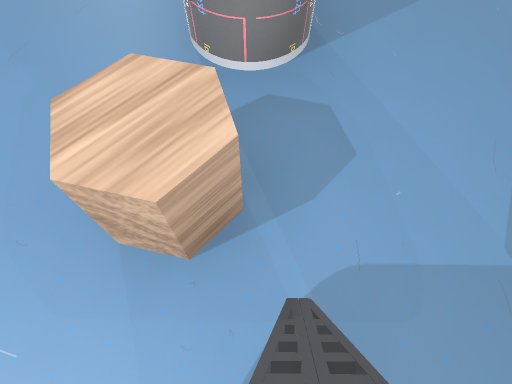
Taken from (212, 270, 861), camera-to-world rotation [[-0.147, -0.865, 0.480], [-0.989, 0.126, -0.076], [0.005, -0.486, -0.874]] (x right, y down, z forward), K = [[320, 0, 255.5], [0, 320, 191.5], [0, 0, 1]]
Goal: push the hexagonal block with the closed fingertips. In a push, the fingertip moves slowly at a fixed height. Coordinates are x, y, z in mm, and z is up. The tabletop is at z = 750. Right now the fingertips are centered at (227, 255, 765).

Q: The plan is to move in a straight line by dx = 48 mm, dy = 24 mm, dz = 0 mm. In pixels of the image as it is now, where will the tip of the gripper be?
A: (204, 175)

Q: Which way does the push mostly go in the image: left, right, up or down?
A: up

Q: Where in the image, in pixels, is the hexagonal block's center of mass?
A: (162, 163)

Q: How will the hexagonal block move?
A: It slides, and turns counterclockwise by about 15° (seen from above).
